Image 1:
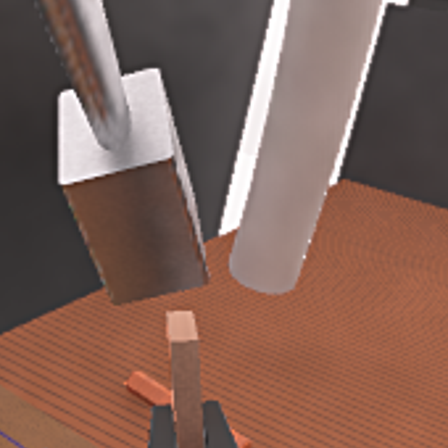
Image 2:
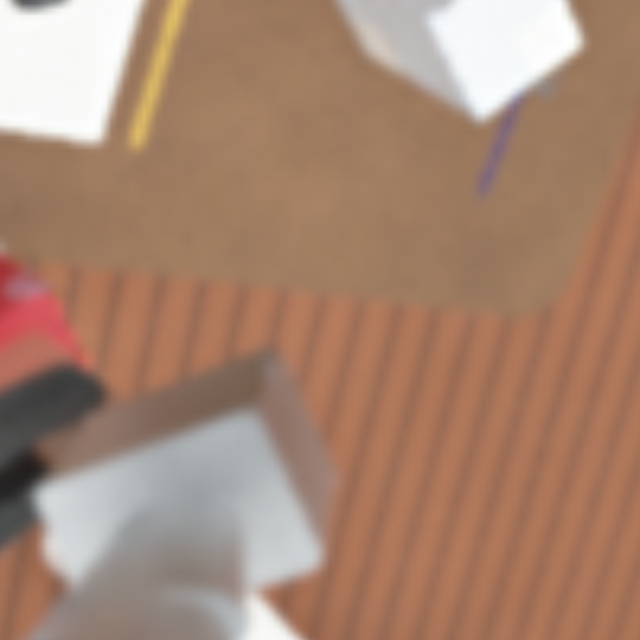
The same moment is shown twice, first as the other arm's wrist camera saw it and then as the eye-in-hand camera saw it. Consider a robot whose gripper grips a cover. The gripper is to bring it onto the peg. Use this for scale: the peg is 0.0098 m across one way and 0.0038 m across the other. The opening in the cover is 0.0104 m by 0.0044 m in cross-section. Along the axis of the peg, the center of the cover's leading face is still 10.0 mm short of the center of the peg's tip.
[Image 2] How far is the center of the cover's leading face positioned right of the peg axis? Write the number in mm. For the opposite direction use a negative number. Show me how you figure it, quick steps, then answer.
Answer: Leading end at (208,447), peg at (133,471)
Gap along the axis ≈ 10.0 mm
Pushed straight on, it lands at (171,418)
Its miss has a component of 36.8 px right
Scale that way ≈ 9.81 px/mm
Offset = 36.8 / 9.81 = 3.8 mm
=> +3.8

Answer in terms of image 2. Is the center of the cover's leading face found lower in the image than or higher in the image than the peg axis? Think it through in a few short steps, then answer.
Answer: Leading end at (208,447), peg at (133,471)
Gap along the axis ≈ 10.0 mm
Pushed straight on, it lands at (171,418)
Its miss has a component of 51.4 px up in the image
Scale that way ≈ 9.94 px/mm
Offset = 51.4 / 9.94 = 5.2 mm
=> higher

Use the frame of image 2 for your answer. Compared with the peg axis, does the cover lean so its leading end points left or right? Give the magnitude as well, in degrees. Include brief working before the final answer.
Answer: Leading end at (208,447)
30 mm back along its center line: (162,559)
If it were straight, that would be at (352,557)
The difference has a component of 172.5 px left
At about 12.31 px/mm, that's 172.5 / 12.31 = 14.0 mm
Its rear end leans asin(14.0 / 30) = 28° that way, so its leading end points right
=> 28° right
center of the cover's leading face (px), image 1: (154,246)
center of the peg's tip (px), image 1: (181,325)
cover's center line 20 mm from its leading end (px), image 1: (117,137)
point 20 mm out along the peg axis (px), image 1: (173,186)
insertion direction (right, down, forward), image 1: [0.07, 0.95, 0.29]
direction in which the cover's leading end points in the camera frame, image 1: [0.25, 0.71, 0.66]
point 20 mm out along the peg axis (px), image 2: (208,539)
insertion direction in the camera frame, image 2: [-0.20, -0.16, 0.97]
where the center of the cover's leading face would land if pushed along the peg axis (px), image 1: (159,310)

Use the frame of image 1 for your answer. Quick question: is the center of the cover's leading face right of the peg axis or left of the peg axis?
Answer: left

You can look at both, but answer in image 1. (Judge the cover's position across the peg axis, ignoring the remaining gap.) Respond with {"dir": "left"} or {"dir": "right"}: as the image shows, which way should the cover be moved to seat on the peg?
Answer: {"dir": "right"}
